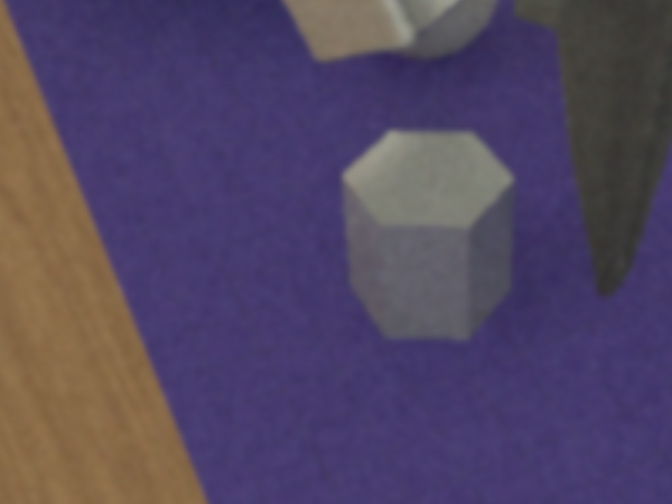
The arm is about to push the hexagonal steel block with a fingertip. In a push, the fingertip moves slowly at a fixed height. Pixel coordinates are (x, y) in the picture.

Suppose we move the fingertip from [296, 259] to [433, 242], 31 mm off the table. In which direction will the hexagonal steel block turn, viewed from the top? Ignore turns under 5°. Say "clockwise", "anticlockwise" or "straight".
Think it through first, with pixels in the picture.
In the picture, it goes mostly right.
The center of mass is at [429, 234]. Projected to the push's height, it's at [428, 208].
The push's line passes below the center of mass.
Pushing right, below the center of mass, turns it counterclockwise.
Answer: anticlockwise
